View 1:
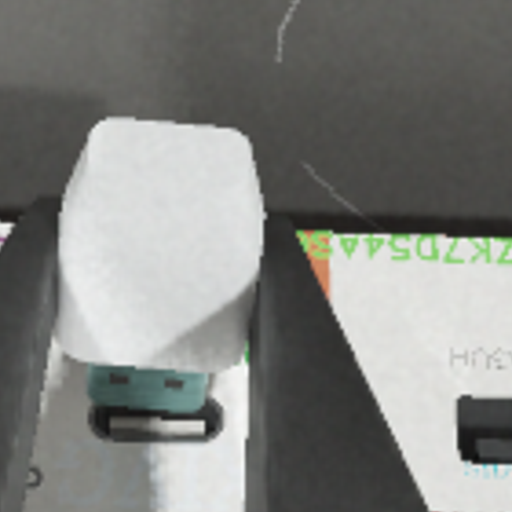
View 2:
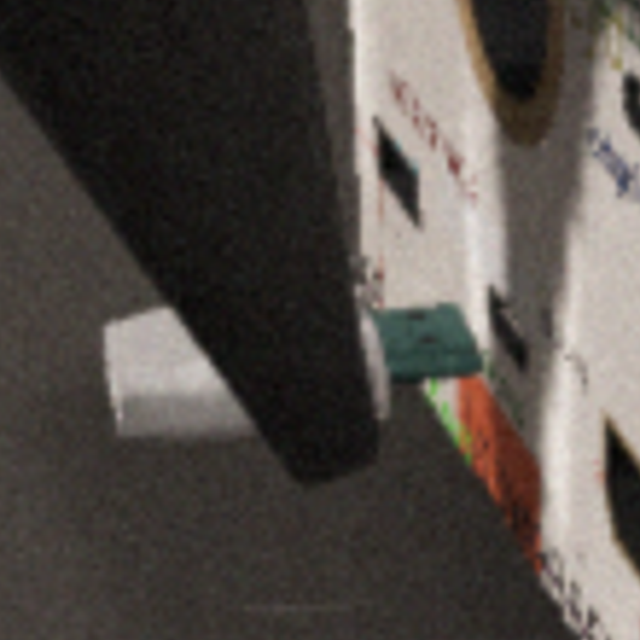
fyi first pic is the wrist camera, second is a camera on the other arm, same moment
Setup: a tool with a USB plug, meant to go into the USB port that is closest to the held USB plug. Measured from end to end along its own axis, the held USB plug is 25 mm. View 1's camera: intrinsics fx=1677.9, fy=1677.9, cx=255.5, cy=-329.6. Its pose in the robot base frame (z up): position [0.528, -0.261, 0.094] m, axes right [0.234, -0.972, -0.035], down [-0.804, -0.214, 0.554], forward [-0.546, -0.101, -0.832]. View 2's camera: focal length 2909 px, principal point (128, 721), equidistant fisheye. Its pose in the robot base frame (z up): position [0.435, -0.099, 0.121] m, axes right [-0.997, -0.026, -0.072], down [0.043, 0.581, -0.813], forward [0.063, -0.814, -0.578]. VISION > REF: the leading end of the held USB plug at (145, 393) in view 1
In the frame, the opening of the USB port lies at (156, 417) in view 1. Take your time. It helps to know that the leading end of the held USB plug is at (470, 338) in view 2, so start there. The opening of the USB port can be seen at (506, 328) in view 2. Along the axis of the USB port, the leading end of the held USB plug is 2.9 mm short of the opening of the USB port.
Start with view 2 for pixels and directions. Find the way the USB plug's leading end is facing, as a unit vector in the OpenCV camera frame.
[0.99, -0.13, 0.05]

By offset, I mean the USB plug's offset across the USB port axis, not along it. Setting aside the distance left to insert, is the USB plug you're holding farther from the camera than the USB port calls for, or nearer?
Nearer

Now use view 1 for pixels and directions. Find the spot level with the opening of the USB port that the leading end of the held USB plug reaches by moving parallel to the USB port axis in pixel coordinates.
(146, 418)

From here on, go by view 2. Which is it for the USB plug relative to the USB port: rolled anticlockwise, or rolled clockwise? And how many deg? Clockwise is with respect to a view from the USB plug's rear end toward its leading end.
0°

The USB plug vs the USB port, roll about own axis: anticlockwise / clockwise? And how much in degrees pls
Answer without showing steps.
0°

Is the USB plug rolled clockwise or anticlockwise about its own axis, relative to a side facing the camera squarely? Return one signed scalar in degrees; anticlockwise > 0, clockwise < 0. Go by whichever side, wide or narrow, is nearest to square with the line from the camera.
-29

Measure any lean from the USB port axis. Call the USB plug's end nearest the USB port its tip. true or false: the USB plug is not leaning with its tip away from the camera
true

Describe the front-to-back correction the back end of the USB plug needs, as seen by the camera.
Leaning toward the camera

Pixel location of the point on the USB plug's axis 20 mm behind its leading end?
(182, 371)

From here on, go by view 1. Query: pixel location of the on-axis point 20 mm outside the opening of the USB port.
(147, 232)

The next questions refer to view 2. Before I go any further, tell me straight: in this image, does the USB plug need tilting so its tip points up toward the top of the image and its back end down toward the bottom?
Yes

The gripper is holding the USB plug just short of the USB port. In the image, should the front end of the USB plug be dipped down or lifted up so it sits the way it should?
up

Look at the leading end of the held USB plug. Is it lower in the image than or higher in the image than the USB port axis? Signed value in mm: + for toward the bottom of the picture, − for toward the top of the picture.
+0.3

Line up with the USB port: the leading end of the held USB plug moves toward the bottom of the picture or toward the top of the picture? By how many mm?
up, 0.3 mm

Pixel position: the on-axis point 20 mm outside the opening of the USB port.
(226, 372)

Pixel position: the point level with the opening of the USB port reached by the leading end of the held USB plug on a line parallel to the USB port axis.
(509, 332)

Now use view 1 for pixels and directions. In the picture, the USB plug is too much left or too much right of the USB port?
Too much left

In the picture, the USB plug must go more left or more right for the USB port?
More right
